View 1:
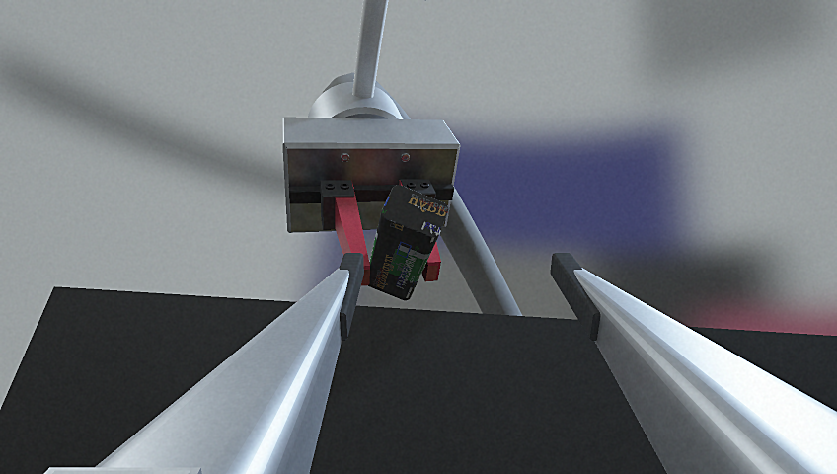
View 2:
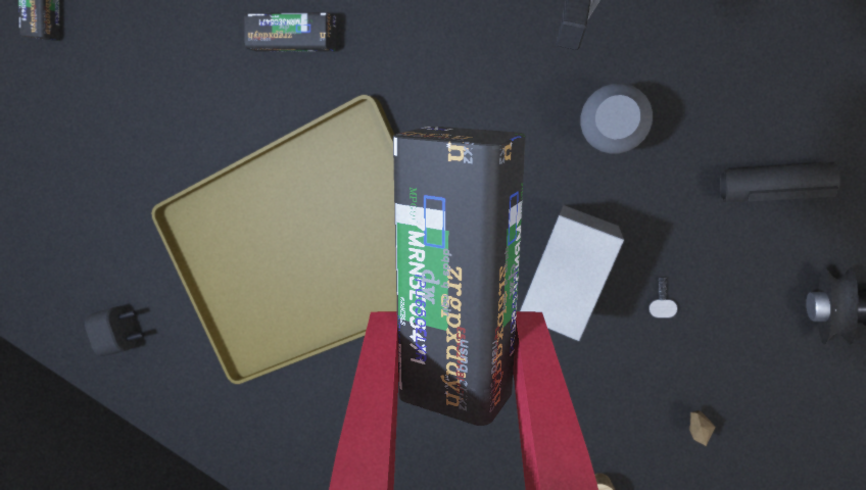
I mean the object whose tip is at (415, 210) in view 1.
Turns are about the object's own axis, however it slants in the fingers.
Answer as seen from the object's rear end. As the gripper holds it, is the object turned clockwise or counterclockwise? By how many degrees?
28.3° counterclockwise
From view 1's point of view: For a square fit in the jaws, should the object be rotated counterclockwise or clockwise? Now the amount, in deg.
28.3° counterclockwise
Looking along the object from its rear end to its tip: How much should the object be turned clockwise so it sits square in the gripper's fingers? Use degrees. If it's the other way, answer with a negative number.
28.3
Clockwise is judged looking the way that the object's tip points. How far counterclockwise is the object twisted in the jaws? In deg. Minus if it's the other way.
28.3
